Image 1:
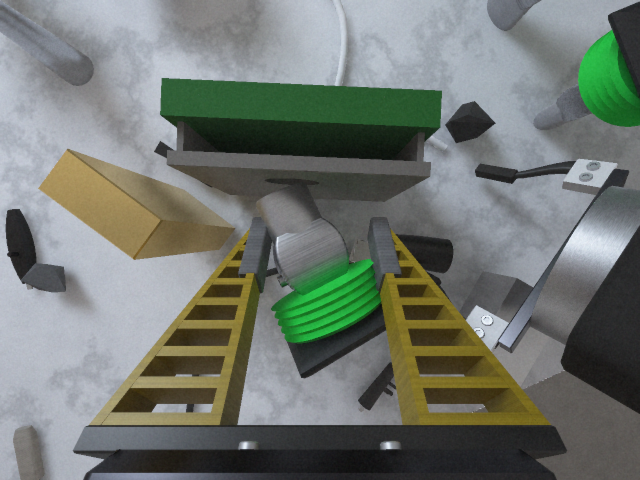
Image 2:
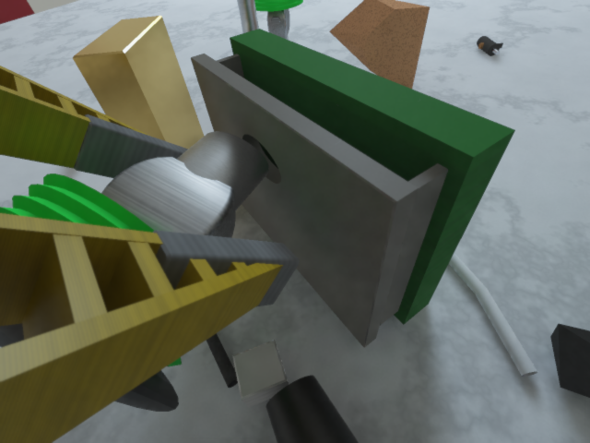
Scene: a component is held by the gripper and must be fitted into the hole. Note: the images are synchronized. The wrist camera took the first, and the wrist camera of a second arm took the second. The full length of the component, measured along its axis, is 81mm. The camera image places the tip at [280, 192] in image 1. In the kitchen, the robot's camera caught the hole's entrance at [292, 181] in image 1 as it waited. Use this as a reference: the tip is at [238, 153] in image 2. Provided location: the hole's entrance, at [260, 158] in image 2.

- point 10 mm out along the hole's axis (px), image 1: [291, 201]
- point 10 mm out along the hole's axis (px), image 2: [237, 169]
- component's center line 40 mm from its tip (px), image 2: [162, 226]
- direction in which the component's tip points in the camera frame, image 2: [0.46, -0.68, 0.57]
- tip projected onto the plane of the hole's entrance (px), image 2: [252, 146]
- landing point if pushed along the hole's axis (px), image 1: [281, 180]

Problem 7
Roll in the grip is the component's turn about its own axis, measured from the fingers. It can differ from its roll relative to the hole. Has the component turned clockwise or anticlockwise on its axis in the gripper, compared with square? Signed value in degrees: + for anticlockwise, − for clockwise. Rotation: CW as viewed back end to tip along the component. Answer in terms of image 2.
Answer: -14

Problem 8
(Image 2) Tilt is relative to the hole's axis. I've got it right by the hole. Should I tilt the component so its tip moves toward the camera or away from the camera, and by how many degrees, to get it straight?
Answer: Tip toward the camera, 23°

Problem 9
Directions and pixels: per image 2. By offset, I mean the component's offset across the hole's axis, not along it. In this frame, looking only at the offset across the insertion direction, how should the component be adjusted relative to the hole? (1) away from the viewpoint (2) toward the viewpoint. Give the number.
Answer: 2

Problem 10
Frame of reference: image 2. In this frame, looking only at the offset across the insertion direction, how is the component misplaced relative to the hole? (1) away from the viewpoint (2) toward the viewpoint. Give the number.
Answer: 1

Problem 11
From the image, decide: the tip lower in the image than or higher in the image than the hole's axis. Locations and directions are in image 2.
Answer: higher

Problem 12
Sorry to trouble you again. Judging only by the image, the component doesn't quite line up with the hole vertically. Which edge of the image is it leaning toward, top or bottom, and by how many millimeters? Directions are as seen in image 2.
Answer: Top, 5.3 mm

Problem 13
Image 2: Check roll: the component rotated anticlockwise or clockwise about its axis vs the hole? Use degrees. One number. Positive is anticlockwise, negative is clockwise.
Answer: -14

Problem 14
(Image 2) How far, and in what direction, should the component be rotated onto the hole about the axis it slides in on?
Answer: 14 degrees counterclockwise
